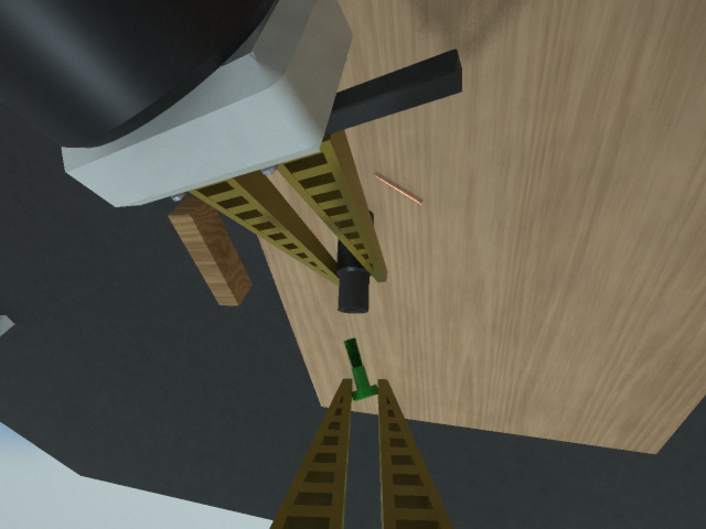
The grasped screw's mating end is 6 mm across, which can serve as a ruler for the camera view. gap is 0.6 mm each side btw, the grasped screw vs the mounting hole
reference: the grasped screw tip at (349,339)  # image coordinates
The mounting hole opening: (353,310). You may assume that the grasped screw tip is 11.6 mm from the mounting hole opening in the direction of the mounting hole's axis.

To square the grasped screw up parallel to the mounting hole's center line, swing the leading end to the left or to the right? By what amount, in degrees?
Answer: 18° right
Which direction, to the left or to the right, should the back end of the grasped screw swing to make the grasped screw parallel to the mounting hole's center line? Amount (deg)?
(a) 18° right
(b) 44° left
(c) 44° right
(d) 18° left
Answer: d
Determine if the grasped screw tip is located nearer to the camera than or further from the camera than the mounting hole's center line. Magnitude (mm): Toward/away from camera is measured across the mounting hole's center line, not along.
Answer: Can't tell exactly from this view: probably between 1.0 mm nearer and 10.0 mm further. A closer look or another angle would help.
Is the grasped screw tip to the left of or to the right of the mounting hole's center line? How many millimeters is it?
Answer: 1.1 mm left
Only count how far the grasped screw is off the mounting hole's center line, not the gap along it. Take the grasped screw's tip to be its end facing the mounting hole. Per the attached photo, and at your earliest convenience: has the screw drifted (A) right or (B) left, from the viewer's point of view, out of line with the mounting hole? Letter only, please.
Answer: B
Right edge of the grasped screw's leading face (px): (356,337)
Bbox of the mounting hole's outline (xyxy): [345, 309, 361, 312]
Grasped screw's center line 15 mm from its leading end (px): (359,373)
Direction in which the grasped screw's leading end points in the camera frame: [-0.29, -0.90, 0.32]
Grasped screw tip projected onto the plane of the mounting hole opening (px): (350,313)
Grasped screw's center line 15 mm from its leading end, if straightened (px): (348,375)
